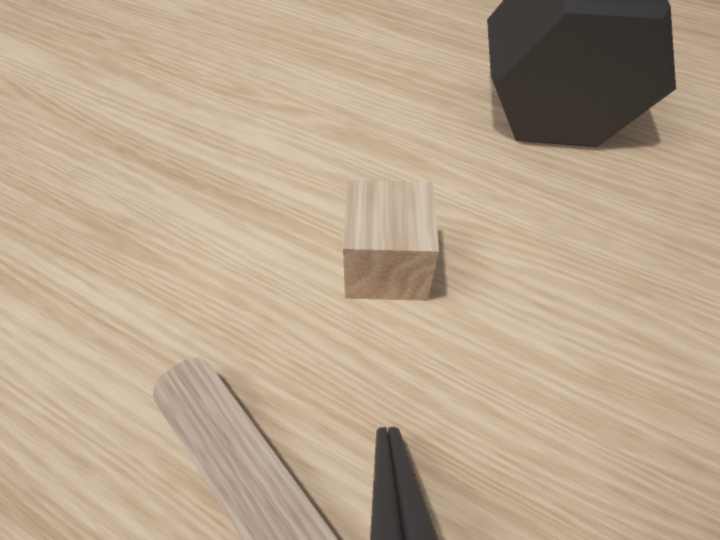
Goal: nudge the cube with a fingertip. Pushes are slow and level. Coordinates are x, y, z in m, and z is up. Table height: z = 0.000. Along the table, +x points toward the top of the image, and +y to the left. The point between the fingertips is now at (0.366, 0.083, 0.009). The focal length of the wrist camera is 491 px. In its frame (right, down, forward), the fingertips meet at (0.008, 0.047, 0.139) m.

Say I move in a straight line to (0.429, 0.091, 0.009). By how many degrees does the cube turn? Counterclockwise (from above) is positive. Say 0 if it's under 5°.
-27
